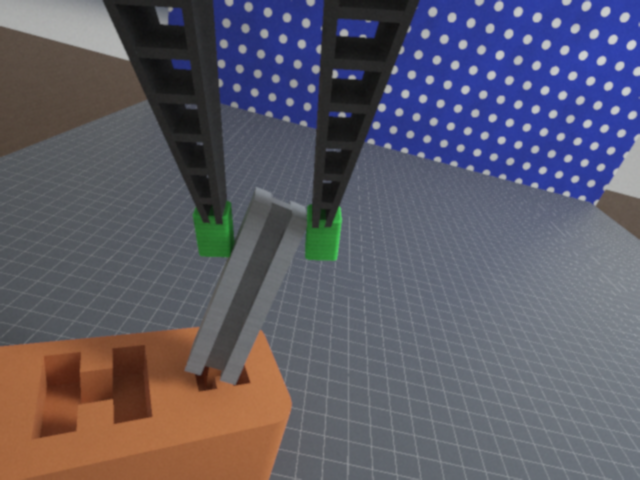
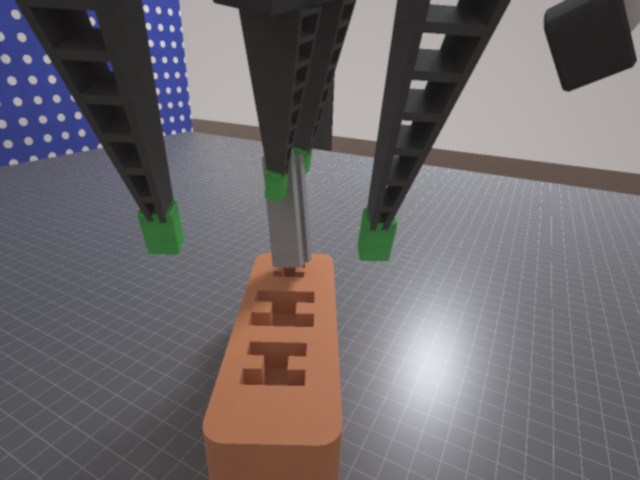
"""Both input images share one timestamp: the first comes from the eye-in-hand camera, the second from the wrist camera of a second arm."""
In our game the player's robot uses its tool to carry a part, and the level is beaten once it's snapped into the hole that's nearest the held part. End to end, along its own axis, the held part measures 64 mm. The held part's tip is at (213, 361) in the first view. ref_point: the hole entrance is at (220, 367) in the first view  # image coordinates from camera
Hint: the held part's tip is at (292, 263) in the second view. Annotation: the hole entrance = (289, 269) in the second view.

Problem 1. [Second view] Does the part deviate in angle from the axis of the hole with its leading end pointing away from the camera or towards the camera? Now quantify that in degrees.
towards, 15°
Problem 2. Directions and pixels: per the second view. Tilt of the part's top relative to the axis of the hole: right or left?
left
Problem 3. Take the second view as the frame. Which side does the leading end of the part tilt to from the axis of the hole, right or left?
right
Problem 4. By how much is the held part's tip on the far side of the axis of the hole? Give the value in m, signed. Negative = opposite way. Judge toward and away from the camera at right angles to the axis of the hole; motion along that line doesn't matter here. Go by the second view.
-0.0038
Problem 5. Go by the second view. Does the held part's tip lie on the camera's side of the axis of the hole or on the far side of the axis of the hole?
camera's side
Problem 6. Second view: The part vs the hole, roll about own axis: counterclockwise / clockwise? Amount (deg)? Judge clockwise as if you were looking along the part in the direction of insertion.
clockwise, 21°
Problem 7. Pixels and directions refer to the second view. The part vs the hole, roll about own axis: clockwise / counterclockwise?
clockwise
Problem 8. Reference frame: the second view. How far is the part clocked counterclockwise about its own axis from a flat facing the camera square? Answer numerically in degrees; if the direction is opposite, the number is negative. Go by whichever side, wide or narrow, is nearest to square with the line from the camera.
-26
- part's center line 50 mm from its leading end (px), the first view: (265, 241)
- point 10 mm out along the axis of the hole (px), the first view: (223, 348)
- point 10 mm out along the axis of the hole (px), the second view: (289, 254)
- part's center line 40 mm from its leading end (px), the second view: (286, 197)
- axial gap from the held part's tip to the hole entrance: 0.0061 m
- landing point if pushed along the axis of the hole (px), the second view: (292, 272)
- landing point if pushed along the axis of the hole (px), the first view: (211, 373)
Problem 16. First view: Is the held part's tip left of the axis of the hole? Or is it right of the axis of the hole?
left
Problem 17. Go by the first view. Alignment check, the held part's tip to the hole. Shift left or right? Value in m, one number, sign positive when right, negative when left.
0.0026
